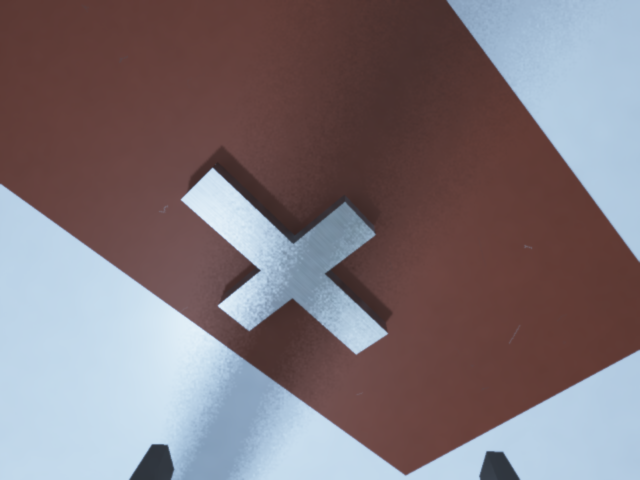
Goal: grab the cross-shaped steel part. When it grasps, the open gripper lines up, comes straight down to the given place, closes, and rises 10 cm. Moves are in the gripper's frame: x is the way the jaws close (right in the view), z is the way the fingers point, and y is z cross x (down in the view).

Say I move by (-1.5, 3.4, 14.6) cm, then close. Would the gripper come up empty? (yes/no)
no

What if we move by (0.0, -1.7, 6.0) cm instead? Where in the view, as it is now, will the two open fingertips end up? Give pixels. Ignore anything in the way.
(217, 282) and (439, 284)

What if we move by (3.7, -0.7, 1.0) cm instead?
(309, 412) and (610, 417)

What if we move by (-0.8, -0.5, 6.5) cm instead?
(204, 299) and (412, 302)

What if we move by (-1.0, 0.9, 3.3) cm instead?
(180, 385) and (419, 389)

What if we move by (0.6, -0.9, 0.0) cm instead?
(186, 435) and (510, 441)

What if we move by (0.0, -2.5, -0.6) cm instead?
(144, 409) and (511, 416)

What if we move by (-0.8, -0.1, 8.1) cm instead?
(214, 284) and (404, 287)
